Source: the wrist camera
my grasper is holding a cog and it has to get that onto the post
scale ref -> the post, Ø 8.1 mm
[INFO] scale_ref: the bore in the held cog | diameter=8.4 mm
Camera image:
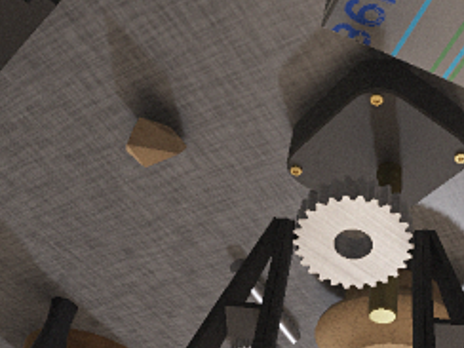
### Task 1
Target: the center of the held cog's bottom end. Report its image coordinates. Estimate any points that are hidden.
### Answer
(354, 223)
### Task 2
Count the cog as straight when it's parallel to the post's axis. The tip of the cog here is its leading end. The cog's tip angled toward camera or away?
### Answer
away
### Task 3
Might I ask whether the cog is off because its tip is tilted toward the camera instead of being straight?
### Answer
No
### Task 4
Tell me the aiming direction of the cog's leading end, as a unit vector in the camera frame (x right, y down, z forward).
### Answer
[0.04, -0.58, 0.81]
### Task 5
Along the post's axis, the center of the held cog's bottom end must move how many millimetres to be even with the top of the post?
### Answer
5.0 mm
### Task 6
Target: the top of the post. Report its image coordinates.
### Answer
(382, 316)
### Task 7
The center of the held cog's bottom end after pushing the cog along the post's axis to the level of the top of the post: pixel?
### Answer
(356, 206)
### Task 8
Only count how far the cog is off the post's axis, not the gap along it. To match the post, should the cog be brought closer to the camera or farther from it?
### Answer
Farther
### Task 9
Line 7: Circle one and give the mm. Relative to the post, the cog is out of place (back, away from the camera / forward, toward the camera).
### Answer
Forward, toward the camera, 44.0 mm
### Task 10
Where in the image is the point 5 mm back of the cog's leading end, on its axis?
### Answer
(353, 238)
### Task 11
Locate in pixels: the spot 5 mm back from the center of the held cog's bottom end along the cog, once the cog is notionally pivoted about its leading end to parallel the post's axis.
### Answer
(353, 241)
